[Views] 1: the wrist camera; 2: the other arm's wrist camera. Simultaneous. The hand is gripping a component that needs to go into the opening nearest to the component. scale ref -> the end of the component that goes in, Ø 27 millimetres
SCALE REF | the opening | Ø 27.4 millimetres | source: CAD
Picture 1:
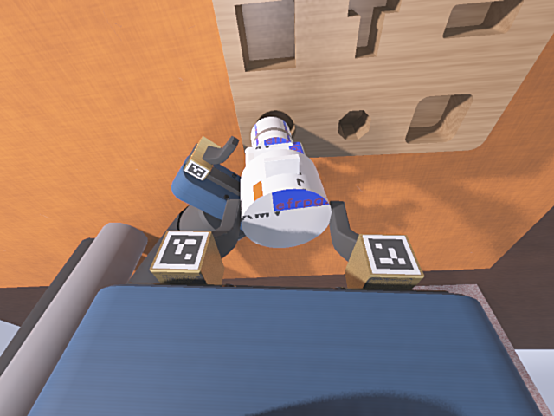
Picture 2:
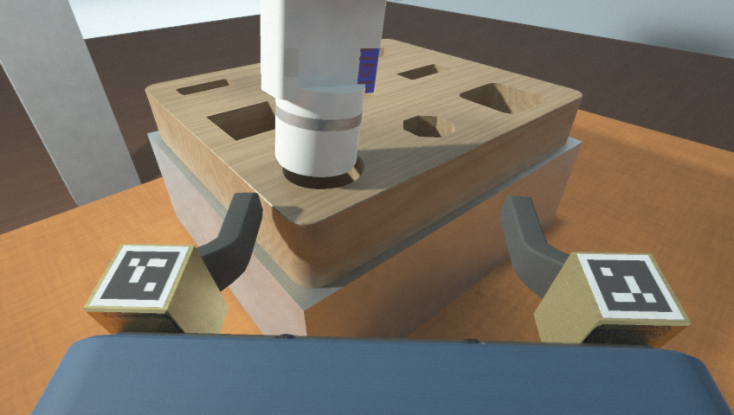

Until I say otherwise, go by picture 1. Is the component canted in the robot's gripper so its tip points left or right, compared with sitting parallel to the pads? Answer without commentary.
left
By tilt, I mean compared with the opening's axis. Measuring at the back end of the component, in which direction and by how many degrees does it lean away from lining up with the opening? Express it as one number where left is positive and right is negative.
-8°
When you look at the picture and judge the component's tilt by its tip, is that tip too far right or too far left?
The tip is too far left.
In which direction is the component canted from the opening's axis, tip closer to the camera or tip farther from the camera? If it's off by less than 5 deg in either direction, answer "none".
none
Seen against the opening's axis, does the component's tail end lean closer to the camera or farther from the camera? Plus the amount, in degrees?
closer, 1 deg
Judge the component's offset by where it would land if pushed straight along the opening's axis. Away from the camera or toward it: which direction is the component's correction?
Toward the camera.
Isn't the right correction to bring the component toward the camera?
Yes
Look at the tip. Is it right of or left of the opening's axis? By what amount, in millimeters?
left, 3.3 mm
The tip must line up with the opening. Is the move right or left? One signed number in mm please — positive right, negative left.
+3.3
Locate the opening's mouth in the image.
(275, 130)
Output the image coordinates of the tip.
(270, 134)
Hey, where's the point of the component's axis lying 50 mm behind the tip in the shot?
(279, 181)
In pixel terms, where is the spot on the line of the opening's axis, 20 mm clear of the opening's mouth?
(274, 145)
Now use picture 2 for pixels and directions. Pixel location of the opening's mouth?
(324, 166)
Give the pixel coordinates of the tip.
(316, 159)
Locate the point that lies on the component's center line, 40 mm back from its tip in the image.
(324, 32)
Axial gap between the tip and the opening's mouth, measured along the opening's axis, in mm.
4.4 mm
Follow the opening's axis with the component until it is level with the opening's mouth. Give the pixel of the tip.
(317, 170)
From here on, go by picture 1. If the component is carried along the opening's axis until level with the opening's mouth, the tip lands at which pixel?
(271, 131)
